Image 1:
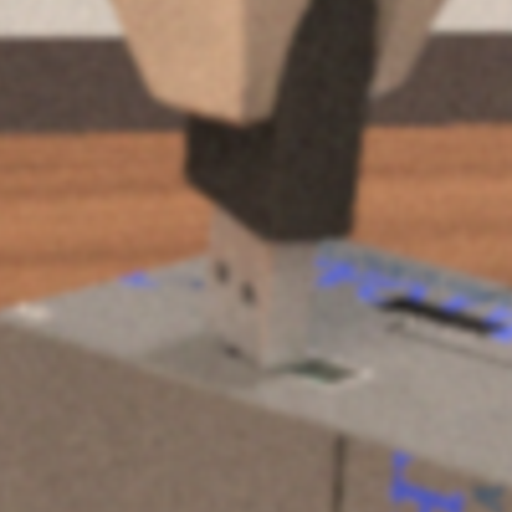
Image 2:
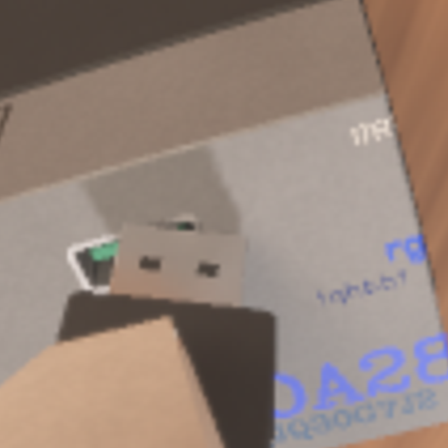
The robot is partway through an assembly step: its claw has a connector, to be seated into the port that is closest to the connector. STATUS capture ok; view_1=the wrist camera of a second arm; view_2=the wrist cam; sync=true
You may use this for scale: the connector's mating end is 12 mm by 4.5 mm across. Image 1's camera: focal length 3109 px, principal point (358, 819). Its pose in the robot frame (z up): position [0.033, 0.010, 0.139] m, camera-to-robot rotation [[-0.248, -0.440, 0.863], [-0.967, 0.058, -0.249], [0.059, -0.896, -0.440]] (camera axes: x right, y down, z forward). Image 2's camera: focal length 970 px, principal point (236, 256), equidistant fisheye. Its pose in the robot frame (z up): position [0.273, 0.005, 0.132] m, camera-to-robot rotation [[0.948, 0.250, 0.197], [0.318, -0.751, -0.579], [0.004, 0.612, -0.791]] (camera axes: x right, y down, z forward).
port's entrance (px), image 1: (293, 362)
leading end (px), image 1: (252, 344)
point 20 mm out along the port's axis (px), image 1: (305, 132)
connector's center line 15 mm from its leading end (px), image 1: (269, 176)
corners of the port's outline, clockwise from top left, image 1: (218, 351), (257, 339), (368, 374), (330, 386)
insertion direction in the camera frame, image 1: [-0.06, 0.90, 0.44]
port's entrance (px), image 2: (140, 255)
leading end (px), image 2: (183, 247)
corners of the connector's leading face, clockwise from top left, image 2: (123, 222), (247, 235), (242, 271), (122, 258)
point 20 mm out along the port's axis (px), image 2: (123, 404)
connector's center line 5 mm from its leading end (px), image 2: (178, 280)
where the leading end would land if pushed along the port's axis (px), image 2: (183, 243)
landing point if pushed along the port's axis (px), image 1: (252, 350)
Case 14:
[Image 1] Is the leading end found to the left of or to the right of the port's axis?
left
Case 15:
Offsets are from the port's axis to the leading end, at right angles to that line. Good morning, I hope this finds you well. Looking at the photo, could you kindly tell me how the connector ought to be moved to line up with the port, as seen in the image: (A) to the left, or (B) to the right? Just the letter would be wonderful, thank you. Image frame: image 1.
B
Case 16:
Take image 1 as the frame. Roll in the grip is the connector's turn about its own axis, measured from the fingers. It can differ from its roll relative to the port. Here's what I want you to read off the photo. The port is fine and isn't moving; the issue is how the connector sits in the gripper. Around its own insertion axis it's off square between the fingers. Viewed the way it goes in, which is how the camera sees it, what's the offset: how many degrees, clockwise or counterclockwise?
23 degrees clockwise
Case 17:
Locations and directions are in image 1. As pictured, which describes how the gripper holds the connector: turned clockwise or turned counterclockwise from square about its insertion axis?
It's held turned clockwise from square.
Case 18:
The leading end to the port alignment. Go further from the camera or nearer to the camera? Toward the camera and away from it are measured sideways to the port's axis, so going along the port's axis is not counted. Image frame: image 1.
nearer
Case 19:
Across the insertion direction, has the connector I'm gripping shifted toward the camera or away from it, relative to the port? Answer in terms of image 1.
It has shifted away from the camera.
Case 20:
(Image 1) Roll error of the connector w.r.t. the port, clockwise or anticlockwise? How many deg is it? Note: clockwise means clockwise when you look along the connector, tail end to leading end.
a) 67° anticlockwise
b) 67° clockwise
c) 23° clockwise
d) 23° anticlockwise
c
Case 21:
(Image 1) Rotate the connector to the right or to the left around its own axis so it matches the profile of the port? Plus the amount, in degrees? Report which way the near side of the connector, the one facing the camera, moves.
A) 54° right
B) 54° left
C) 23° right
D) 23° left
C
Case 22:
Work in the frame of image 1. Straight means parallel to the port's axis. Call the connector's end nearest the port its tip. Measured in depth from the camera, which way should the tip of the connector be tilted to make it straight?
Toward the camera
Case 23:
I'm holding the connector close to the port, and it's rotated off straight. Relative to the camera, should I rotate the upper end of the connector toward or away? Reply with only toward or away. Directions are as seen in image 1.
away
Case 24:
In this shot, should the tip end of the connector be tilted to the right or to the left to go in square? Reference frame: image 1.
It should be tilted to the right.
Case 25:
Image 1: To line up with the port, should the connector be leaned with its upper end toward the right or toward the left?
Its upper end should be leaned toward the left.
